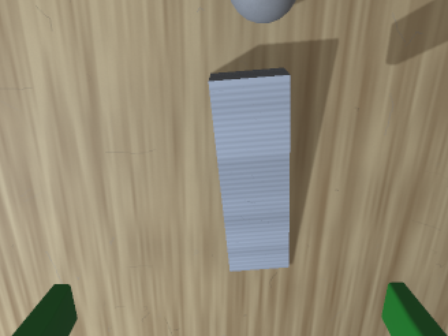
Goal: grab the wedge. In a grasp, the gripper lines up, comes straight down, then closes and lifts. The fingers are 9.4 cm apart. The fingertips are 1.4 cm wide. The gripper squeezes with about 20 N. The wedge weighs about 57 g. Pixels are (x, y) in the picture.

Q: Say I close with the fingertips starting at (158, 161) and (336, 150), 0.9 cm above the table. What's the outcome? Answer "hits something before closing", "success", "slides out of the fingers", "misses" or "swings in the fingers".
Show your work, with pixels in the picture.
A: Way in: clear.
The fingers overlap it by 1.1 cm from their tips.
Width at the pads: 3.6 cm
Once gripped, the pads press on it head-on.
Weight: about 57 g
Center of mass: (253, 158), 0.2 cm horizontally from the middle of where it's gripped
The pads can hold that.
Answer: success
